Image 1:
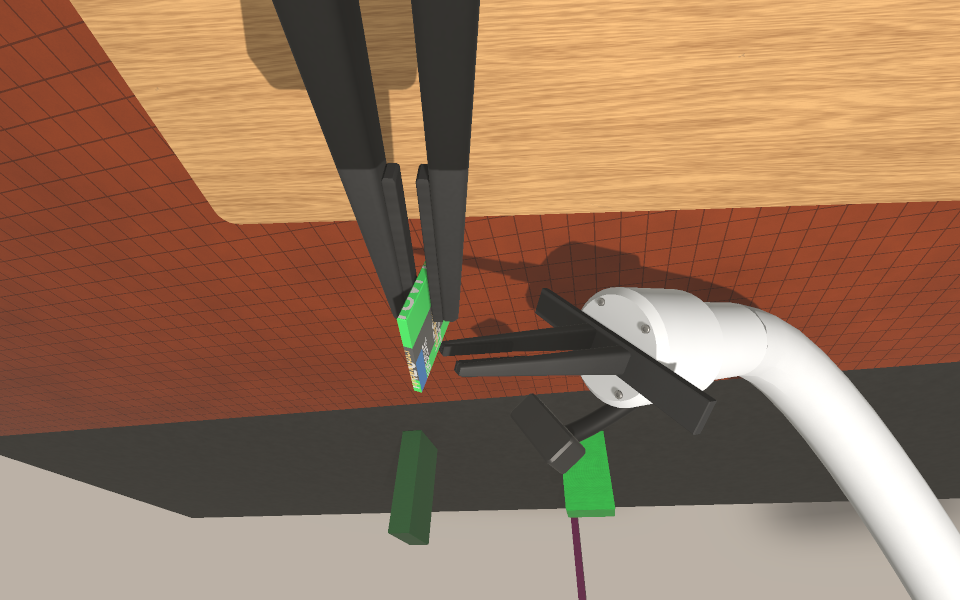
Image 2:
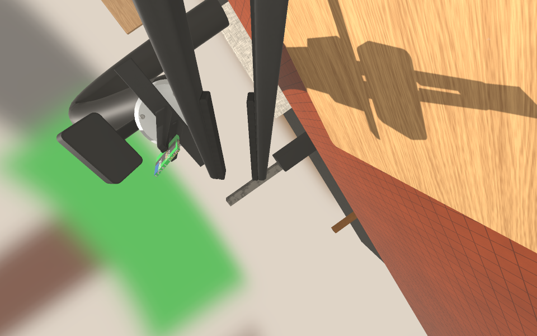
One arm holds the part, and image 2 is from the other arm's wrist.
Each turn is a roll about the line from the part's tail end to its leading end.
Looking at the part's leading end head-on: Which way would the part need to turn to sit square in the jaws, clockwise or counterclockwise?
clockwise
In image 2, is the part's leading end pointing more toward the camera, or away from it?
toward
